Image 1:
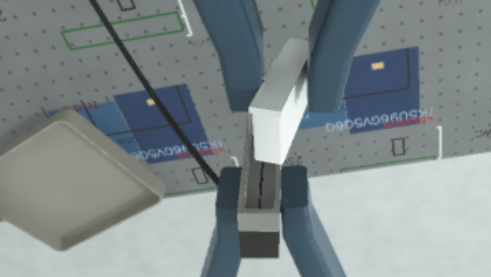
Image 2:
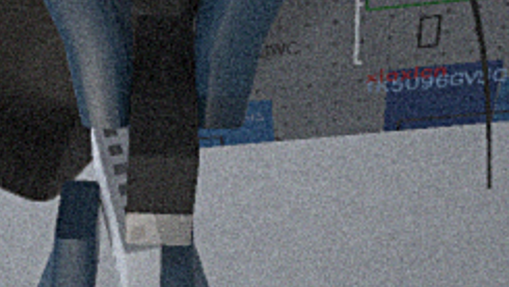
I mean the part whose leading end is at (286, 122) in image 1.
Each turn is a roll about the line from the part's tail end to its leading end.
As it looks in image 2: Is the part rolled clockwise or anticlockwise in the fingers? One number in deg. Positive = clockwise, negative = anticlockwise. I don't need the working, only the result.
-15
